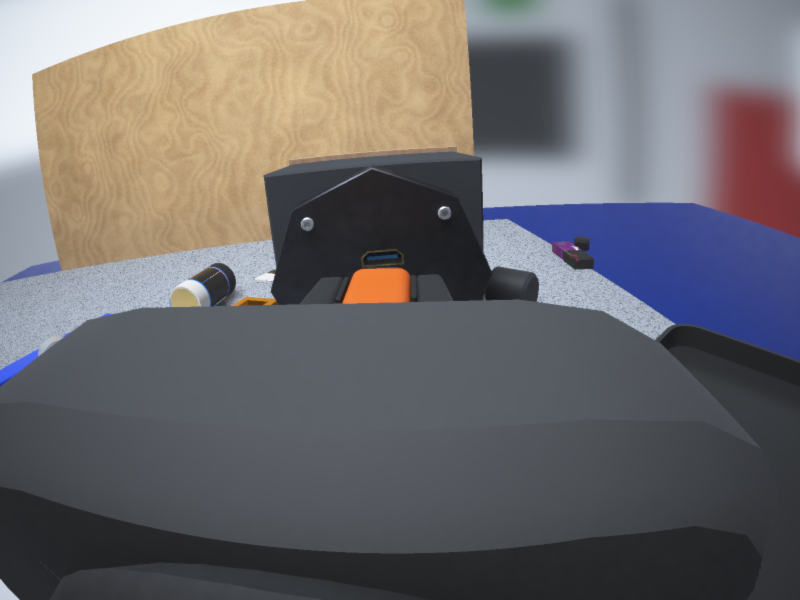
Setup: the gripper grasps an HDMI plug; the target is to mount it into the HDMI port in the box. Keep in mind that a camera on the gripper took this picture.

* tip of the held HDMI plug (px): (383, 273)
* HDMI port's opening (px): (382, 257)
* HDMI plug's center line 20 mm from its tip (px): (379, 296)
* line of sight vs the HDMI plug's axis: 19 degrees
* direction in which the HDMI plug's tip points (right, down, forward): [0.02, -0.38, 0.92]
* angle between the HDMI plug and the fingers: 1 degree
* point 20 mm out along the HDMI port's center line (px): (383, 274)
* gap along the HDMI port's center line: 19.0 mm
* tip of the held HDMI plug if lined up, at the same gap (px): (383, 273)
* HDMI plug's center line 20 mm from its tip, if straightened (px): (384, 295)
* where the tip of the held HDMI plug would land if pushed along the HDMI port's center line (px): (382, 257)
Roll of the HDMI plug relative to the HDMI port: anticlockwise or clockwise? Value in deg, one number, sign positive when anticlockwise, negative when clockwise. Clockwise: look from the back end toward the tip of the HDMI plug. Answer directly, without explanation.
-2
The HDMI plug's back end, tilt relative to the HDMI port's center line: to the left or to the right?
left
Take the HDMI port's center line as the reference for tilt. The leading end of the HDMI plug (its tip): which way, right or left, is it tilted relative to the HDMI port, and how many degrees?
Right, 5°
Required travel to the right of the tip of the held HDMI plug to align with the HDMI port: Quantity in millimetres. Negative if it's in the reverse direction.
0.0
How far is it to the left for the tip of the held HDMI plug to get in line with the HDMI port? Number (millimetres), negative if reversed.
0.0
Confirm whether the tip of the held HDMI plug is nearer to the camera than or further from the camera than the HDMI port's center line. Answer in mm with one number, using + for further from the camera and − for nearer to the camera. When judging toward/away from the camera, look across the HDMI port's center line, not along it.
-0.1
